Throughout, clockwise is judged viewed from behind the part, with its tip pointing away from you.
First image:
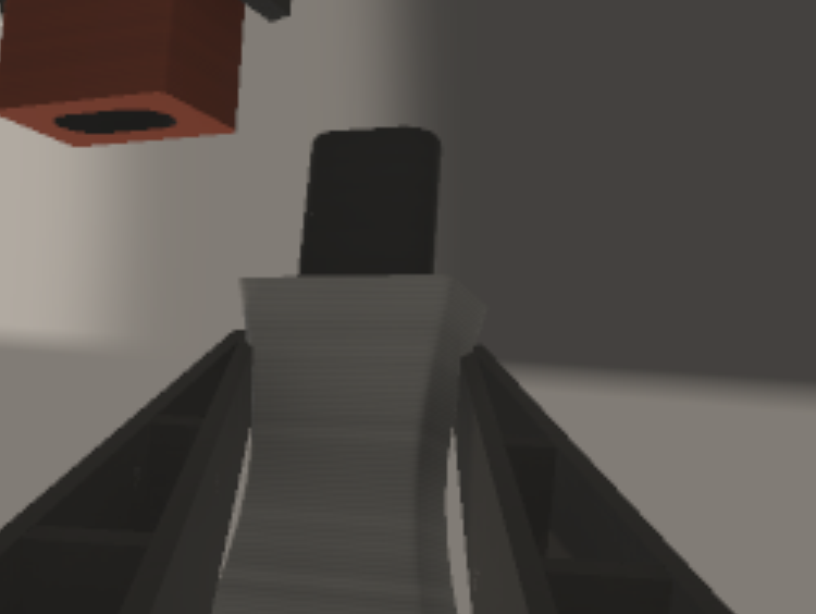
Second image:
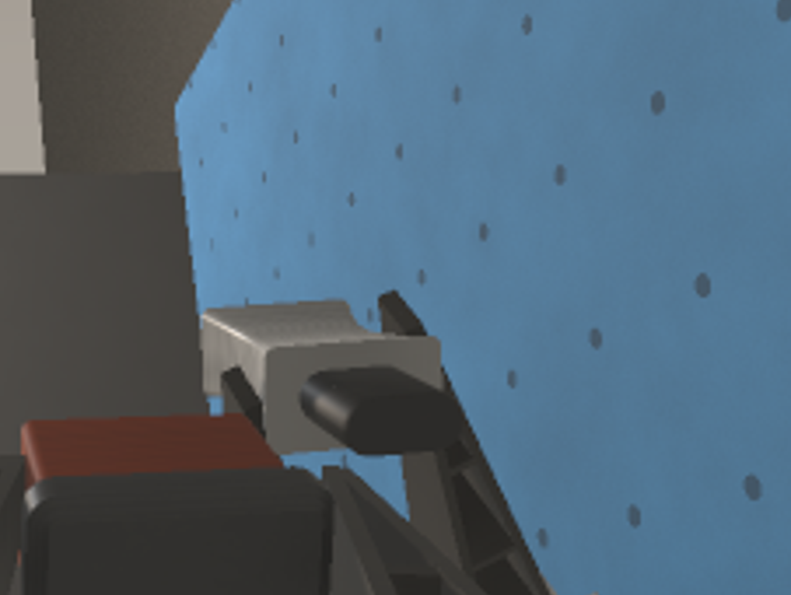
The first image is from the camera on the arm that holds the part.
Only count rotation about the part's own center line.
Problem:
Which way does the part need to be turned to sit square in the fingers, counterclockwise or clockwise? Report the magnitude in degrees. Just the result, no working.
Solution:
clockwise, 22°
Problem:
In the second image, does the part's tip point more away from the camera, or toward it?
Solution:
toward
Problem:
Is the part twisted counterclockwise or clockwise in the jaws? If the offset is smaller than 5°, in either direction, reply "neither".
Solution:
counterclockwise
